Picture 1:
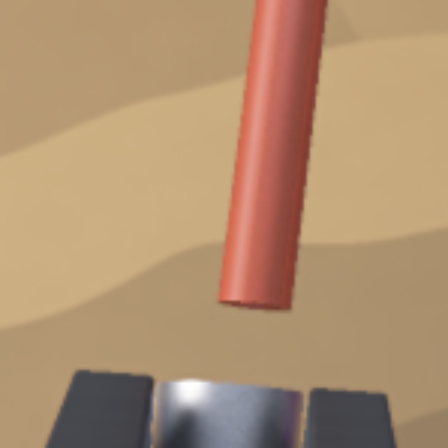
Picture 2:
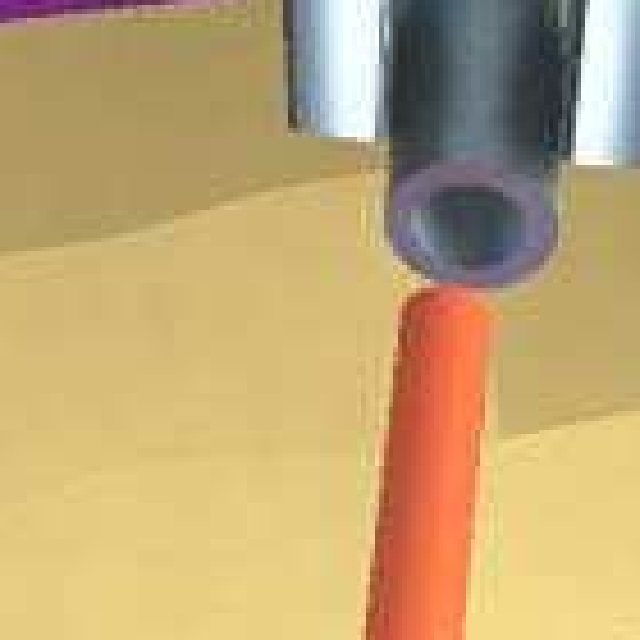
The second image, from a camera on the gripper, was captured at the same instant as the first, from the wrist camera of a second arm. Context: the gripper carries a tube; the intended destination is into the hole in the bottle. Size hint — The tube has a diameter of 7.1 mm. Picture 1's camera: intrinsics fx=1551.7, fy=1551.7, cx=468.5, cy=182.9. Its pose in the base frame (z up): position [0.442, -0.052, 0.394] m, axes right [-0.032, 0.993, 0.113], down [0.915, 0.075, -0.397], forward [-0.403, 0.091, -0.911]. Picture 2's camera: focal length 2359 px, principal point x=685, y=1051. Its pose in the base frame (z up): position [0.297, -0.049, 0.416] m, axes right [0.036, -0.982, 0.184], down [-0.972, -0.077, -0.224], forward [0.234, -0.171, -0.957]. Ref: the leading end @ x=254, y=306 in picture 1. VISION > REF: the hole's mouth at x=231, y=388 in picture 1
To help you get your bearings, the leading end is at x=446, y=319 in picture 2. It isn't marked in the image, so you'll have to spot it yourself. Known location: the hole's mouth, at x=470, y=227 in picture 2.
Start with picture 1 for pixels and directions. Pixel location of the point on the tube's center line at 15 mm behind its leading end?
x=273, y=153
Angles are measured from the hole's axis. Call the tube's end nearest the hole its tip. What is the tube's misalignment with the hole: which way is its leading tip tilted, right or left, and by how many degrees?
Left, 2 degrees
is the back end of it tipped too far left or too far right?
right
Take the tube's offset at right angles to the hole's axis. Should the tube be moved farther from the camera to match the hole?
No
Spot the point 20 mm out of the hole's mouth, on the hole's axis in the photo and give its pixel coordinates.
x=249, y=180
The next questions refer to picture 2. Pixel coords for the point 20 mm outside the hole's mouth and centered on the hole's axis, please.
x=461, y=430
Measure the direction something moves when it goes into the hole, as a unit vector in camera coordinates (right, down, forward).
[0.00, -0.90, 0.43]
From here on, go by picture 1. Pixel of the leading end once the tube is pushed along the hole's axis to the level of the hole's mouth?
x=247, y=391
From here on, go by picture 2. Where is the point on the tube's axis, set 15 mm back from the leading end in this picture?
x=430, y=470
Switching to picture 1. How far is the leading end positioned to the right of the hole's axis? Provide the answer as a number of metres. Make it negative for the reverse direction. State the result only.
0.0015
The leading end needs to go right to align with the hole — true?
No
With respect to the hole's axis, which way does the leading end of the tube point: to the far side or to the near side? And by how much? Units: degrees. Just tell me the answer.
2° to the far side
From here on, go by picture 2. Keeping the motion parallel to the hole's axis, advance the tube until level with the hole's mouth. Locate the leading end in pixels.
x=450, y=239
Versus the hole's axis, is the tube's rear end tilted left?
Yes
